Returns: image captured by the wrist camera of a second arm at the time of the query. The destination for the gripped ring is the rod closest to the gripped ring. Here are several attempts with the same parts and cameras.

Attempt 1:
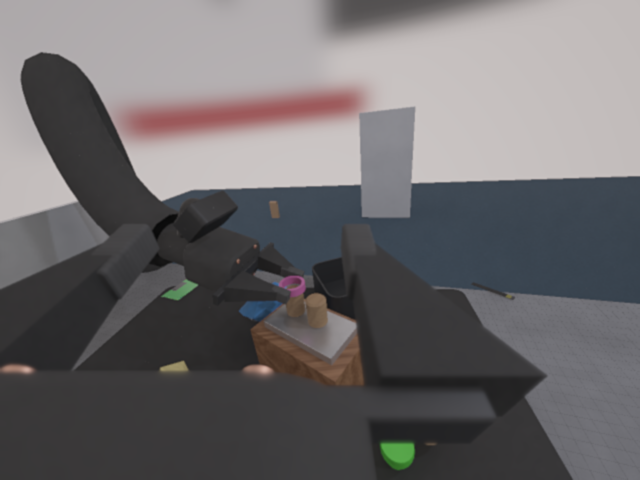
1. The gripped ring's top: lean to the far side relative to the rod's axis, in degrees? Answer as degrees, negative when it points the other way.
0
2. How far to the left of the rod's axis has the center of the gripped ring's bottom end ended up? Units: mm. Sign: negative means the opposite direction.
-0.1
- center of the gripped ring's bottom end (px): [292, 289]
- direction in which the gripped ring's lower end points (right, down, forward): [0.10, 0.91, 0.41]
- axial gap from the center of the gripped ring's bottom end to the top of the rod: 0.2 mm

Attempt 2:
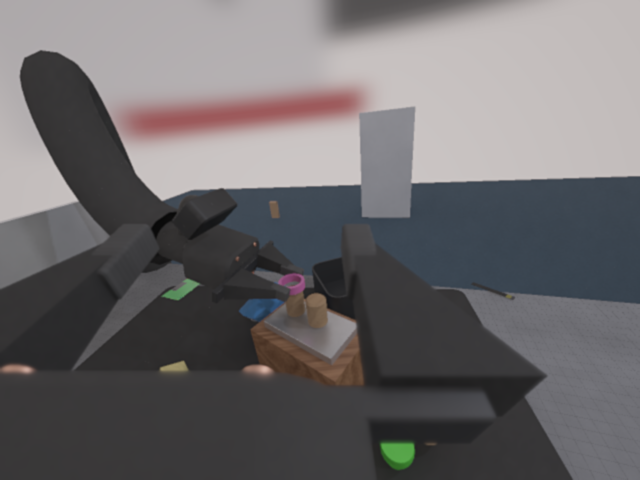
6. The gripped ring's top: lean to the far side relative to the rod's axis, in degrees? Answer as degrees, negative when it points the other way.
0
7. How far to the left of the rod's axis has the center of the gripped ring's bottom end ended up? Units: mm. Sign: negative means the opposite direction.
-0.1
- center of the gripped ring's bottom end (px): [292, 287]
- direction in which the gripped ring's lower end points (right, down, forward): [0.10, 0.90, 0.41]
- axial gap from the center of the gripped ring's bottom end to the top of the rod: 3.0 mm

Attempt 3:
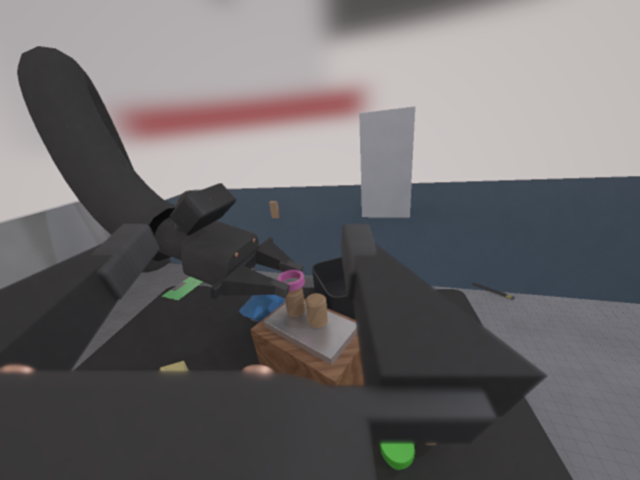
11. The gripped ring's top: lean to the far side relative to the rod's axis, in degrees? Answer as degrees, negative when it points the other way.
0
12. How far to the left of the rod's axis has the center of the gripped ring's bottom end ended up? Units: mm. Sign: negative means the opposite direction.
0.0
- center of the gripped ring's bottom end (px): [291, 283]
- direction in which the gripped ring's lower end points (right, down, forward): [0.10, 0.91, 0.41]
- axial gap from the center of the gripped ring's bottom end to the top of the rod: 7.7 mm

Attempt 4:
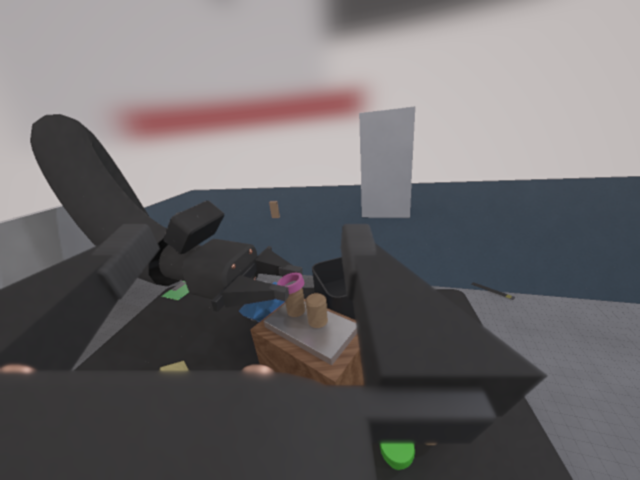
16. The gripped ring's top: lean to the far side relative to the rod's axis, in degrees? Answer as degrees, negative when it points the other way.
5
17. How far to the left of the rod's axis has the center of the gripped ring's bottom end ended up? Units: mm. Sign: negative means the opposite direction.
0.1
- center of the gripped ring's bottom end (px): [292, 286]
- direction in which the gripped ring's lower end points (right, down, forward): [0.29, 0.89, 0.35]
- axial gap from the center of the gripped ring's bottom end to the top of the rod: 4.0 mm

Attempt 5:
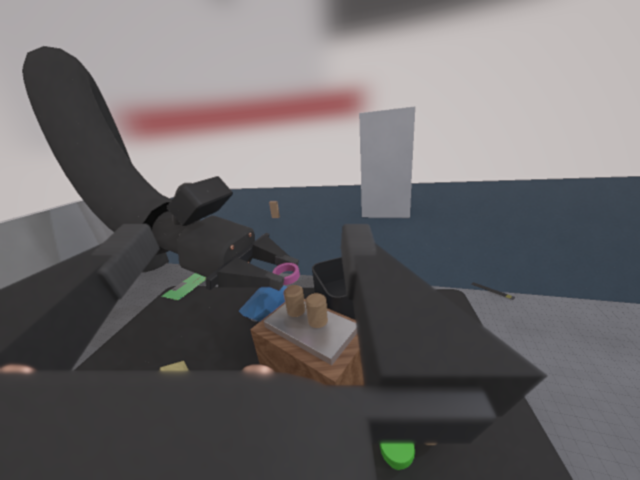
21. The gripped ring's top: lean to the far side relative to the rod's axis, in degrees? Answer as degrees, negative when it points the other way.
-5
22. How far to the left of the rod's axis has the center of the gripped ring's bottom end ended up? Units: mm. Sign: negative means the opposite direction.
3.8
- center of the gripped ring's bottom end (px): [287, 276]
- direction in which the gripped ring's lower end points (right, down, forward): [0.14, 0.86, 0.50]
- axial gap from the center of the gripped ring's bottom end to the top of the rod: 13.3 mm

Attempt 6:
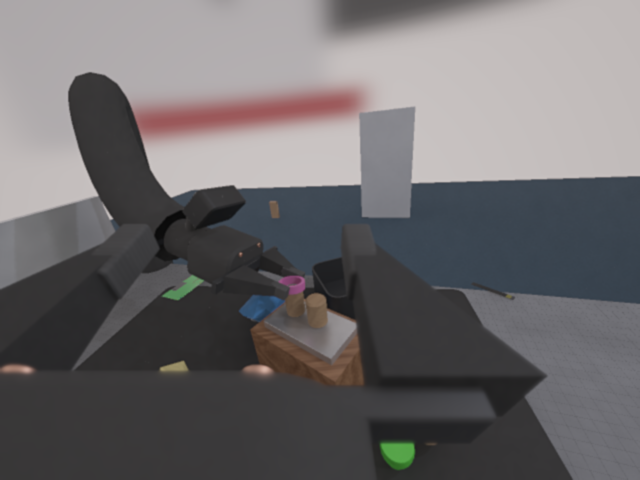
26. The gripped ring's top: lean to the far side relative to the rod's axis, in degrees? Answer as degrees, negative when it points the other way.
8
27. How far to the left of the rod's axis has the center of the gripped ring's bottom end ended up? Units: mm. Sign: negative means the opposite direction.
0.3
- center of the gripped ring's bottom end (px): [292, 288]
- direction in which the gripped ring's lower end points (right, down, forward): [0.05, 0.96, 0.27]
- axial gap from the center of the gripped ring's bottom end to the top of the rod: 2.7 mm
